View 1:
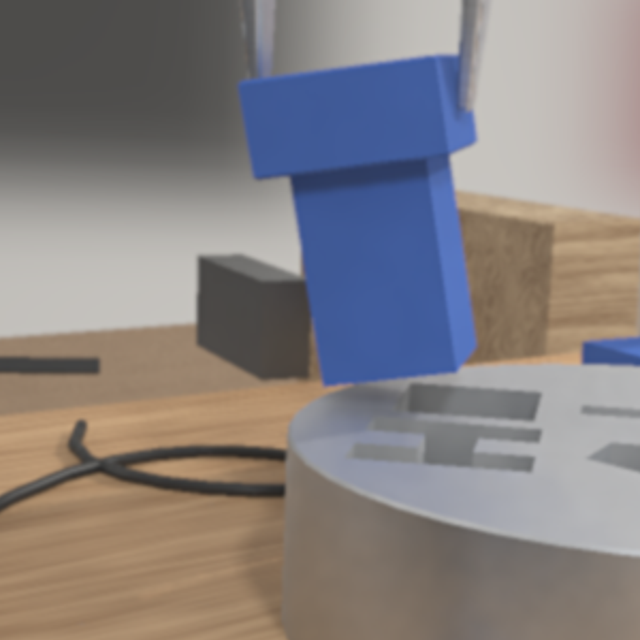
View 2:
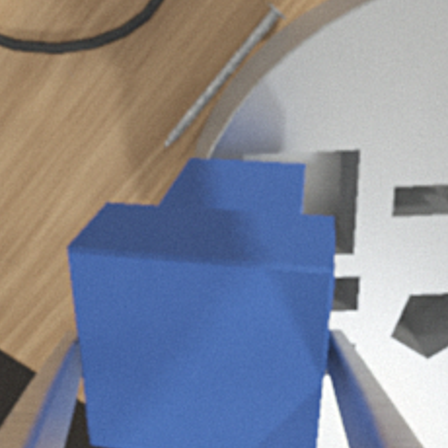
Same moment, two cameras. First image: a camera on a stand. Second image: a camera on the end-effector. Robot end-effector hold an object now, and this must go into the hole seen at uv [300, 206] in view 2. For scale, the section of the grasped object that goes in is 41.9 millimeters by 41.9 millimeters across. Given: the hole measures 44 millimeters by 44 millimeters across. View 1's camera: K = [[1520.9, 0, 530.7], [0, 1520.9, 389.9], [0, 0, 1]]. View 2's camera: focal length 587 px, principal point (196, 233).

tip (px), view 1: (402, 365)
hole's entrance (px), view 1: (469, 401)
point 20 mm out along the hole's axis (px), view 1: (473, 339)
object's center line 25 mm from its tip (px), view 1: (391, 288)
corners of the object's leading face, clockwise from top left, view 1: (323, 387), (353, 359), (476, 346), (456, 372)
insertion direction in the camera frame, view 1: [-0.06, 0.98, 0.20]
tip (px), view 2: (245, 213)
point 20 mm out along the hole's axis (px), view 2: (309, 226)
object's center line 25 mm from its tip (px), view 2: (236, 242)
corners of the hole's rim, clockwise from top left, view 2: (243, 155), (360, 149), (354, 254), (245, 259)
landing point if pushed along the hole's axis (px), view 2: (243, 204)
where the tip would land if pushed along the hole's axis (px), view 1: (401, 394)
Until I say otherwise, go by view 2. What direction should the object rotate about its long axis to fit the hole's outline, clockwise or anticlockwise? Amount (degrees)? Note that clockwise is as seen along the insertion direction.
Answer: anticlockwise, 3°
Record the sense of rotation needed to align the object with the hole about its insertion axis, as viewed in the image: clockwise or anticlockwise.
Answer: anticlockwise
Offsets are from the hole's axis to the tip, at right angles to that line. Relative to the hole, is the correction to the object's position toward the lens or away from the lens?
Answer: Away from the lens
